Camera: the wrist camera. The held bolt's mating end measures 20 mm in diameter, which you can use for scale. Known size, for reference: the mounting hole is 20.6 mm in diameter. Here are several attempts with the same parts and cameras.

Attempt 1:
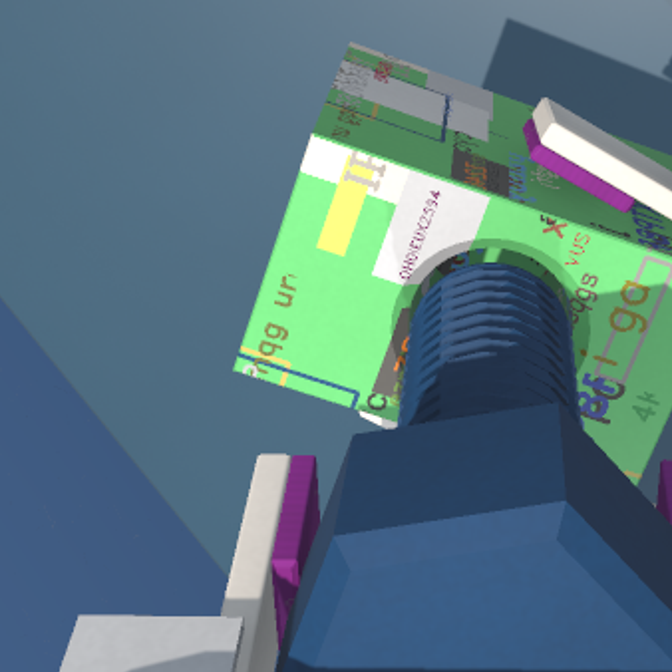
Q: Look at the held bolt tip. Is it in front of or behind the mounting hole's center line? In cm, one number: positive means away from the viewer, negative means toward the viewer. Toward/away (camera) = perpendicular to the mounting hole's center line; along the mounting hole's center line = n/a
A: 0.00
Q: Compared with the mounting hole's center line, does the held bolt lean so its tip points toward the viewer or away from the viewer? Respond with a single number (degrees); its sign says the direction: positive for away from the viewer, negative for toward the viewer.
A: 0
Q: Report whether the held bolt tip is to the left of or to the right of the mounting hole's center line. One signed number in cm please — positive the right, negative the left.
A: 0.00
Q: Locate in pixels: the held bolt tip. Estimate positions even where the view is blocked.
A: (490, 333)
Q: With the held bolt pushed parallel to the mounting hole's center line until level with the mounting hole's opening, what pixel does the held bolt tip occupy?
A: (490, 331)
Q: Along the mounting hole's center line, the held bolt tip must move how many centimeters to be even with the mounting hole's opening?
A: 0.05 cm

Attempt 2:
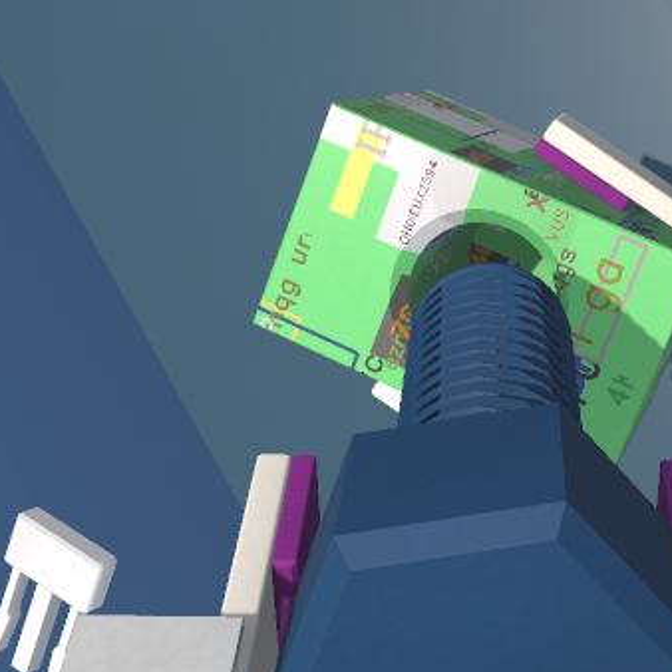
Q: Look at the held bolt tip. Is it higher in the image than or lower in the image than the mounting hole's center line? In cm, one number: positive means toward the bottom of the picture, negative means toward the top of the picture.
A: 0.13
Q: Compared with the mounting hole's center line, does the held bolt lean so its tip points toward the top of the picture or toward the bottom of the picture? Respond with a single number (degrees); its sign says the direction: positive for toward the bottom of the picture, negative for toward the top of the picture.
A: -13
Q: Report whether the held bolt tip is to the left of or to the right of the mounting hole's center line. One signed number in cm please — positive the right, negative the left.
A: 0.52
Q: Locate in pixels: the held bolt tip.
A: (490, 333)
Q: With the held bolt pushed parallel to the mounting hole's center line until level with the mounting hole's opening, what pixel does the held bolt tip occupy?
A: (515, 311)
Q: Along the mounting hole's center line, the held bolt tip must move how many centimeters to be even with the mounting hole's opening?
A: 1.38 cm

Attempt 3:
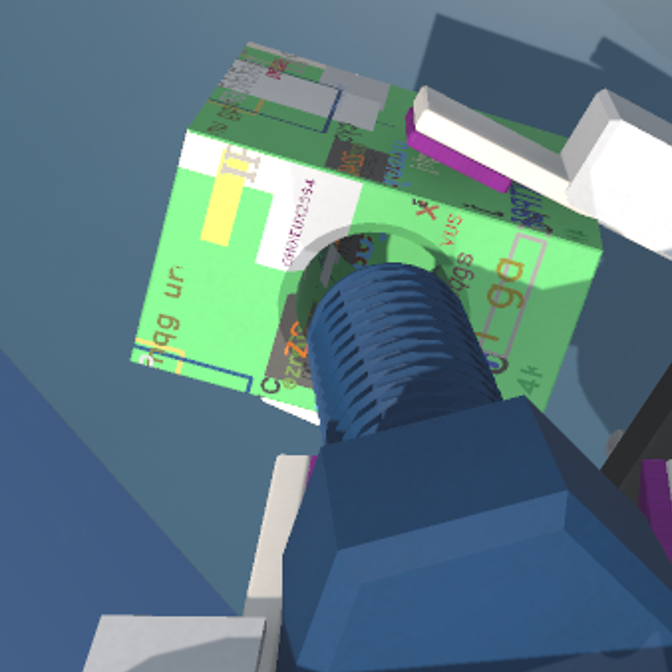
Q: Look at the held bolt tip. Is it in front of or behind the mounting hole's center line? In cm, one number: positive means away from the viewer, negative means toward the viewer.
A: -0.14
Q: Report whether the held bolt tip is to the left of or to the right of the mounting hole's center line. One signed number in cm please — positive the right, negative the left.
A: 0.21
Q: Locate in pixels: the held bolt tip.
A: (387, 333)
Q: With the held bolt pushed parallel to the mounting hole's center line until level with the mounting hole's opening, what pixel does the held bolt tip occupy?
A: (392, 305)
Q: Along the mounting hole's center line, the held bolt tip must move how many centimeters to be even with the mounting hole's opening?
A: 0.82 cm
